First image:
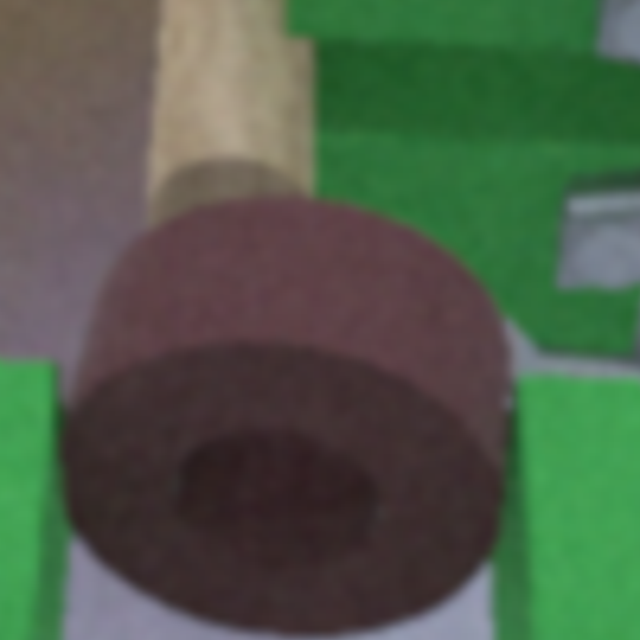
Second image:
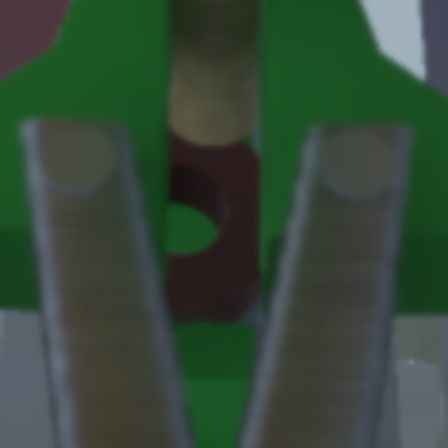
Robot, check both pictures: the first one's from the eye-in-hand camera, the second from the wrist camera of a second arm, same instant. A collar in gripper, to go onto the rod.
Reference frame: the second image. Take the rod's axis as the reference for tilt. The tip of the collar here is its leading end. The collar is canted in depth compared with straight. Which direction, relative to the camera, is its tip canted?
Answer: Toward the camera

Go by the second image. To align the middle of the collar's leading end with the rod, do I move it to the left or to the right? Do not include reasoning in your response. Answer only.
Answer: Right

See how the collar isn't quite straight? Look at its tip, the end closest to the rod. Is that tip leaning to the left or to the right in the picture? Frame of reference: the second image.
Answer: Right

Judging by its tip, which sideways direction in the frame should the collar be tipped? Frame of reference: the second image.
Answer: Left

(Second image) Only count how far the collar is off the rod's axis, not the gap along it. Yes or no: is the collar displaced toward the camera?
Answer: Yes

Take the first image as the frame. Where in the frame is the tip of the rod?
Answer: (229, 217)

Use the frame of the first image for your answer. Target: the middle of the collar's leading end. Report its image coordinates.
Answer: (299, 352)

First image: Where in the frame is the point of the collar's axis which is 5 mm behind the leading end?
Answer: (287, 432)

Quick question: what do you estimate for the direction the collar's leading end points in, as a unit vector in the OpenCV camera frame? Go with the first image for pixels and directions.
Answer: [0.14, -0.78, 0.61]

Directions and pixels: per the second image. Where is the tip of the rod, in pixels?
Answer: (212, 105)

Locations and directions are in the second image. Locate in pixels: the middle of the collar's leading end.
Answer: (178, 209)

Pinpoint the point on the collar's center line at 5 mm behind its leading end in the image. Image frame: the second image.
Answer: (176, 230)

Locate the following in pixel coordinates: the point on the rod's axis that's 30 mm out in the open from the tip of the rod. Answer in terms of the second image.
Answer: (207, 267)

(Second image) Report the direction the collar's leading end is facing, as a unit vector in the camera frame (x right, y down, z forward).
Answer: [0.03, -0.50, -0.86]

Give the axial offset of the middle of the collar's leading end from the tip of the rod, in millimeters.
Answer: 11.8

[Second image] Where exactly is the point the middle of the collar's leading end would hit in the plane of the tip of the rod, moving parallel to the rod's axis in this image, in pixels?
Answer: (177, 139)

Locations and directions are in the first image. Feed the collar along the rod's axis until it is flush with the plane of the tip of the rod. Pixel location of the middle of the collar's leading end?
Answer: (301, 177)

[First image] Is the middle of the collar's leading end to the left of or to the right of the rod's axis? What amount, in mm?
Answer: 3.5 mm right

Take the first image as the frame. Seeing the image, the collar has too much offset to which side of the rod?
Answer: The right
